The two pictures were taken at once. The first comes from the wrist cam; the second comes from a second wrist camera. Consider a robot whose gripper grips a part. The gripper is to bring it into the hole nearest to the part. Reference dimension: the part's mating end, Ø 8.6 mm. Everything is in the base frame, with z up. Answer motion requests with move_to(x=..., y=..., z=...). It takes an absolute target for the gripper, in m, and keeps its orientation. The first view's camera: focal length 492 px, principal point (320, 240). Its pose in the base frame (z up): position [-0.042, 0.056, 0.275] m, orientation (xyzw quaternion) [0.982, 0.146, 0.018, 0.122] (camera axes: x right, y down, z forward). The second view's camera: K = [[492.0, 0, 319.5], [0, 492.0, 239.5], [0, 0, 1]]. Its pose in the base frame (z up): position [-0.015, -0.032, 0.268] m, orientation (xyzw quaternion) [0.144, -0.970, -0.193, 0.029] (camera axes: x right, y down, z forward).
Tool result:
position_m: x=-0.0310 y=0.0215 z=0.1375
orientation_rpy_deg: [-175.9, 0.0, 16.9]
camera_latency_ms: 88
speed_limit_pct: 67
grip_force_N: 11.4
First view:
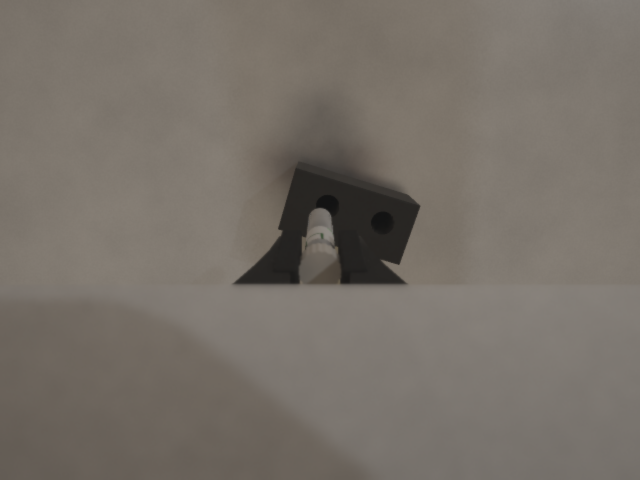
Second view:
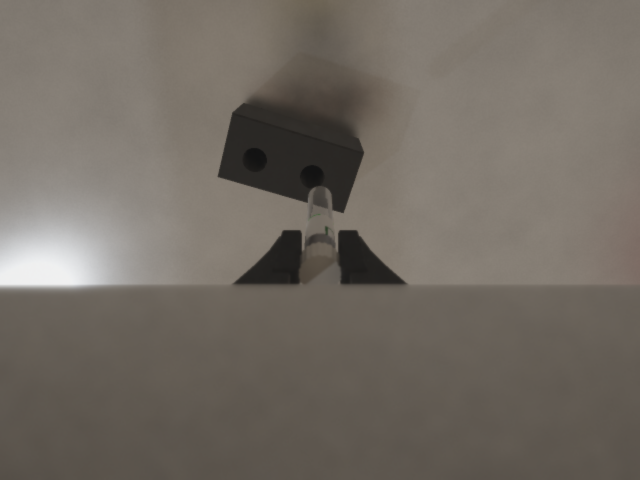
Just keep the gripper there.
move_to(x=-0.0310, y=0.0215, z=0.1375)
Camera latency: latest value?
88 ms
